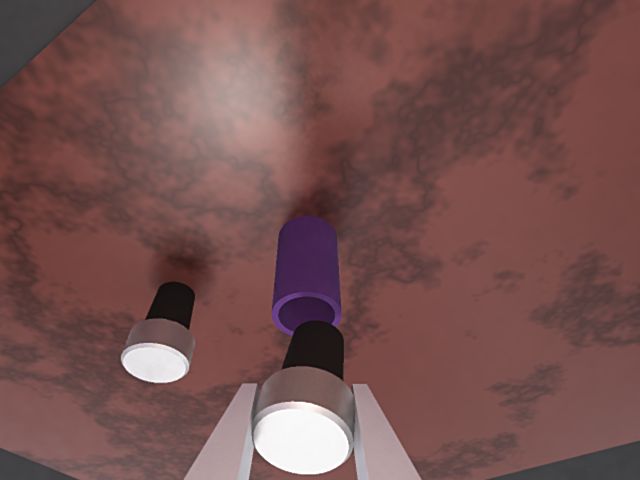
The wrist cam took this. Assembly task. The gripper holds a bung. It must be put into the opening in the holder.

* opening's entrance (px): (306, 315)
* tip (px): (318, 341)
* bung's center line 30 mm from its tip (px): (301, 436)
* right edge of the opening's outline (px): (335, 315)
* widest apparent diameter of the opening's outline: 57 px
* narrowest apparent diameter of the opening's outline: 37 px
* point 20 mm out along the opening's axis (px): (305, 377)
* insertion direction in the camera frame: [-0.01, -0.65, 0.76]
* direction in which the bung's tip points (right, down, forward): [0.11, -0.47, 0.88]
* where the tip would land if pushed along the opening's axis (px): (317, 311)
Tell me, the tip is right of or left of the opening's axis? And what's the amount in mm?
right, 3.2 mm
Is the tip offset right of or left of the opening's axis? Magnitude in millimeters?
right, 3.2 mm
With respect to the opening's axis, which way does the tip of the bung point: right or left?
right
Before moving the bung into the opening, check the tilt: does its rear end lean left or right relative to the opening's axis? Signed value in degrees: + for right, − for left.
-7
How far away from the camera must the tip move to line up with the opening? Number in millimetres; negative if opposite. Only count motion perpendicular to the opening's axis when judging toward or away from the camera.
1.9
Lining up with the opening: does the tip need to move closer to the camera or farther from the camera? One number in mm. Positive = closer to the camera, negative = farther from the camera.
-1.9
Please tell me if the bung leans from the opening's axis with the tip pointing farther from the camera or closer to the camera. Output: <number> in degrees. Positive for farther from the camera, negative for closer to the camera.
12
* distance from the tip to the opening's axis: 3.7 mm
